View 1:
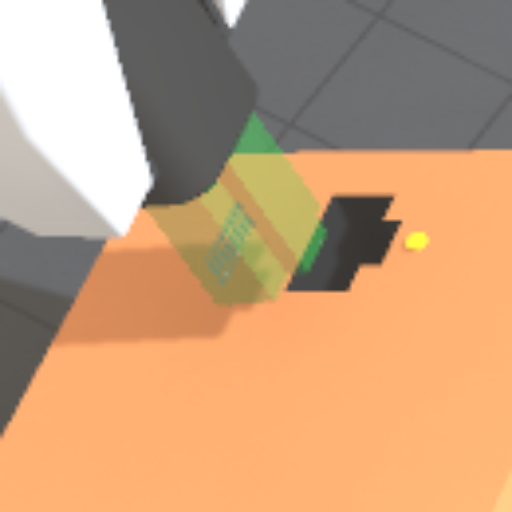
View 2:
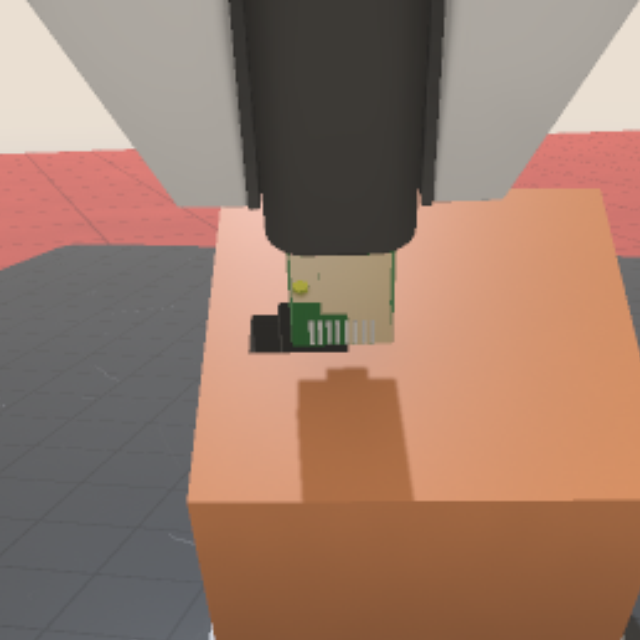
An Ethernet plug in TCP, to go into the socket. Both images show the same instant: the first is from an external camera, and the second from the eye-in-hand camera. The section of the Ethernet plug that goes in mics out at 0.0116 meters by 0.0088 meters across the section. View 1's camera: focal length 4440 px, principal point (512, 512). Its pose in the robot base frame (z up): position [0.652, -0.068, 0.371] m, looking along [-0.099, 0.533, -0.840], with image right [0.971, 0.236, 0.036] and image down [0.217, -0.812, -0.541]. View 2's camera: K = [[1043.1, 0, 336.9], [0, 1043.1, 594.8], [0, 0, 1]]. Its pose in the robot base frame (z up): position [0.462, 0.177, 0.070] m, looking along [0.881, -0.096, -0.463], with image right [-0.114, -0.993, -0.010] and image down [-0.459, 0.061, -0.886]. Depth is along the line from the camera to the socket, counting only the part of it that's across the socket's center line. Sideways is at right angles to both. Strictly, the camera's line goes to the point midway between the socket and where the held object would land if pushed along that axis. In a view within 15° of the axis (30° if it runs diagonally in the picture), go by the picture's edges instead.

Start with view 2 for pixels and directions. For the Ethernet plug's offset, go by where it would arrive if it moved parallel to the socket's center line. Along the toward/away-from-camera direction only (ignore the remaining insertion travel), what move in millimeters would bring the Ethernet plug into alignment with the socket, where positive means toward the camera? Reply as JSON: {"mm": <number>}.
{"mm": -3.6}
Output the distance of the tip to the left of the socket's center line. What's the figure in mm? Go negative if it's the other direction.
-5.2
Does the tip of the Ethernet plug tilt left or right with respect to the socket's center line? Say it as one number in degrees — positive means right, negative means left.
0
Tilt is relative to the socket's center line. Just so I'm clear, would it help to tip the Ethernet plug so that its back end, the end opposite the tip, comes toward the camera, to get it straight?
No
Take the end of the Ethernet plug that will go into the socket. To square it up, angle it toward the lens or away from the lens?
Toward the lens
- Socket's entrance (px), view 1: (340, 242)
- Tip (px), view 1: (270, 257)
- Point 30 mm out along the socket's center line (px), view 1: (196, 15)
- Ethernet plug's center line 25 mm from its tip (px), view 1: (133, 68)
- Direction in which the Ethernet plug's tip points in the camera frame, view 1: [0.45, 0.63, 0.64]
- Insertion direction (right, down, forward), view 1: [0.39, 0.63, 0.67]
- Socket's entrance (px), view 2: (298, 333)
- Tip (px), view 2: (341, 326)
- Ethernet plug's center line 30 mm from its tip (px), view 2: (338, 86)
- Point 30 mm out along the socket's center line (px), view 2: (286, 96)
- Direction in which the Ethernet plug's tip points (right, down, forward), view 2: [0.01, 0.52, 0.85]
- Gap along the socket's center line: 3.9 mm
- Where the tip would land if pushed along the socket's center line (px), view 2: (342, 351)
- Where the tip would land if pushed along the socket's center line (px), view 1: (288, 285)
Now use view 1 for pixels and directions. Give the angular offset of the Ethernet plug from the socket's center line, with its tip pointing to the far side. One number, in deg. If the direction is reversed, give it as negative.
-3
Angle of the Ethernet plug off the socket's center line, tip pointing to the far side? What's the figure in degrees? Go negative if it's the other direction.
-3
